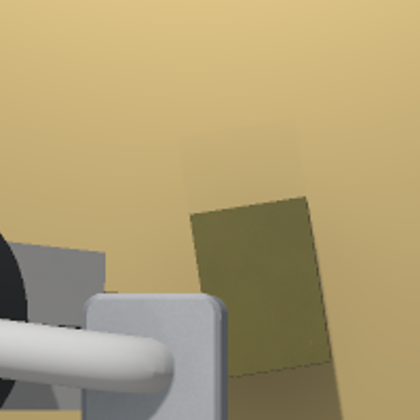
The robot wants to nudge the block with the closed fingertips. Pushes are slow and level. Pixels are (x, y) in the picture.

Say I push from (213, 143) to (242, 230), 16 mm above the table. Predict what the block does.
It slides along with almost no turn.
